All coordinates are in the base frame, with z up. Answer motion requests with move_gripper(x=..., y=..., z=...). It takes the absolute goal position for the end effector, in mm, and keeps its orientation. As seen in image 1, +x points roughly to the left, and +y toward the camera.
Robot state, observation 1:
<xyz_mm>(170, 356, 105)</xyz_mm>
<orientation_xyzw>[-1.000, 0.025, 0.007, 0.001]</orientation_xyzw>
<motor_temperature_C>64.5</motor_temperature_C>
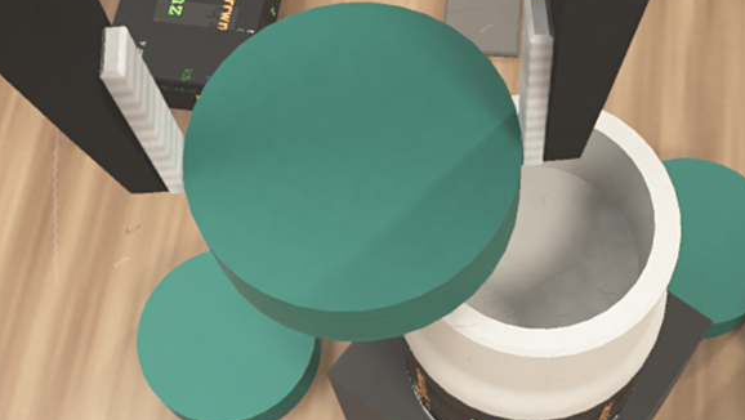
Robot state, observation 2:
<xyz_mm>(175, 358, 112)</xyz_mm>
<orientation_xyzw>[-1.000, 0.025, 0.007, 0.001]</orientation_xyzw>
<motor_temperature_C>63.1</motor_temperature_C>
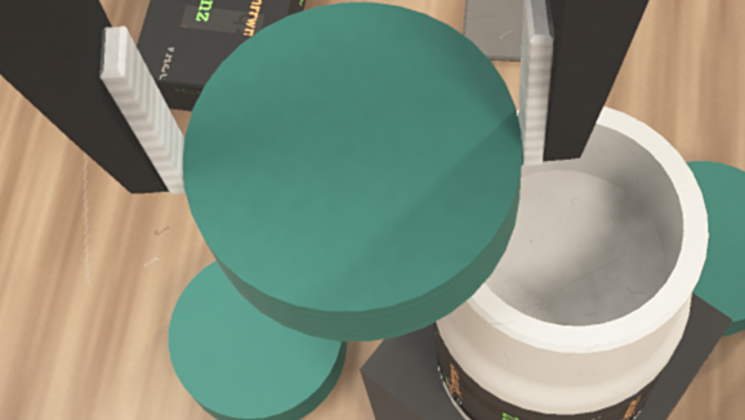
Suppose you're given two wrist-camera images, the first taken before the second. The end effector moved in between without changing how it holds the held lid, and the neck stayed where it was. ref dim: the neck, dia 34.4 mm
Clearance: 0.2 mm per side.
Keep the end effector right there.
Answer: move_gripper(x=175, y=358, z=112)
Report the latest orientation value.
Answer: [-1.000, 0.025, 0.007, 0.001]
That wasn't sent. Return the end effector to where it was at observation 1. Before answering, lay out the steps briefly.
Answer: Now at (175, 358, 112)
Move by (-5, -2, -7)
x: 175 - 5 = 170
y: 358 - 2 = 356
z: 112 - 7 = 105
Answer: move_gripper(x=170, y=356, z=105)
